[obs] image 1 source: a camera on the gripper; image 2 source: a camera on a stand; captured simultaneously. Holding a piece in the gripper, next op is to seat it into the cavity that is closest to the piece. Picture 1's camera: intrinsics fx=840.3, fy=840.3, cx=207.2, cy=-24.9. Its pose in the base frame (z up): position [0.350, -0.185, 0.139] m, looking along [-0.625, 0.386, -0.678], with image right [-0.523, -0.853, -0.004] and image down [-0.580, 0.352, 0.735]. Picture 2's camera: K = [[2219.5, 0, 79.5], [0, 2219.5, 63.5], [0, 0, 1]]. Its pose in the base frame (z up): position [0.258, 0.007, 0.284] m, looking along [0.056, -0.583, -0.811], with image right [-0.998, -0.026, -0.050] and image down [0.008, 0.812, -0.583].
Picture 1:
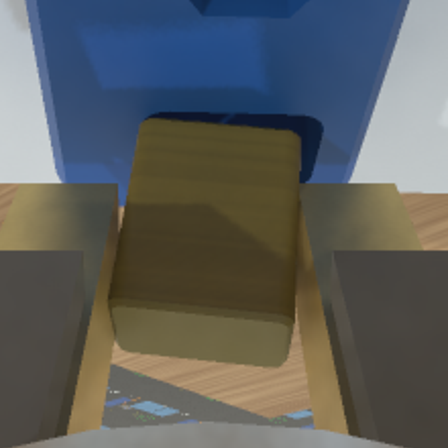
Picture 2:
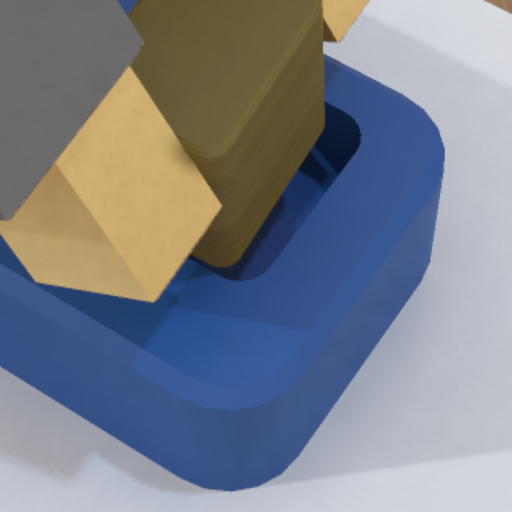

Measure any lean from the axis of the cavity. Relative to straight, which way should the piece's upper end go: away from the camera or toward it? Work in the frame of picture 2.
Its upper end should go away from the camera.
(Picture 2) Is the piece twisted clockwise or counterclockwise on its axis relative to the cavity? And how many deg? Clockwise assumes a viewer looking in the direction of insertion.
Counterclockwise, 2°
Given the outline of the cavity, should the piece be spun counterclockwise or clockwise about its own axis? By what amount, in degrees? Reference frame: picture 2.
Clockwise, 2°
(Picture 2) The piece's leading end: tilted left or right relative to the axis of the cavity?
Right
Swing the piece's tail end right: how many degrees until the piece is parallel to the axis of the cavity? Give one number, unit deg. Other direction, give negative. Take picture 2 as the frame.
3
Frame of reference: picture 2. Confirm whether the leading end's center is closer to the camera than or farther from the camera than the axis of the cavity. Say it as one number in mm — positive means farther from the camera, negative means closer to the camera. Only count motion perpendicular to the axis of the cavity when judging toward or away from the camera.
-0.5
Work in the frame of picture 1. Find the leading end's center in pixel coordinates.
[219, 153]
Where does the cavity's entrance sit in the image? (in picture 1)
[230, 152]
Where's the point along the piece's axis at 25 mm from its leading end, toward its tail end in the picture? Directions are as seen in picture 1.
[201, 326]
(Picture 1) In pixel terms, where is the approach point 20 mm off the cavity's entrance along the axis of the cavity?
[232, 284]
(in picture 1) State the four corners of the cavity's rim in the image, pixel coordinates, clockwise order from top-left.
[141, 110], [327, 115], [308, 188], [143, 184]
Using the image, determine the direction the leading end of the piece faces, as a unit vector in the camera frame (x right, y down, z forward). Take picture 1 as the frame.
[0.10, -0.73, 0.67]
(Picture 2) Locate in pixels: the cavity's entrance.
[235, 165]
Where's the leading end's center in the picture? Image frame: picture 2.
[215, 163]
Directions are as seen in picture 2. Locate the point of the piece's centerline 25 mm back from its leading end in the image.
[202, 48]
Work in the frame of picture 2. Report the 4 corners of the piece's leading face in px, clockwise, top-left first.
[203, 62], [323, 121], [227, 269], [105, 205]
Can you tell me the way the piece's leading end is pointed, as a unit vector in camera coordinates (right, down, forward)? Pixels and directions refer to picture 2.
[0.10, 0.51, 0.85]
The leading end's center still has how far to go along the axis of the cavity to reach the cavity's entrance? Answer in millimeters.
1.2 mm
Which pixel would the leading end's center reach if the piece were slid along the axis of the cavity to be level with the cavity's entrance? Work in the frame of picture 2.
[215, 169]
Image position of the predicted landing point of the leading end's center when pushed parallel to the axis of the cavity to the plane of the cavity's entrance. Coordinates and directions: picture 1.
[219, 145]
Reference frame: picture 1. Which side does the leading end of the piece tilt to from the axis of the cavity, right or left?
Right
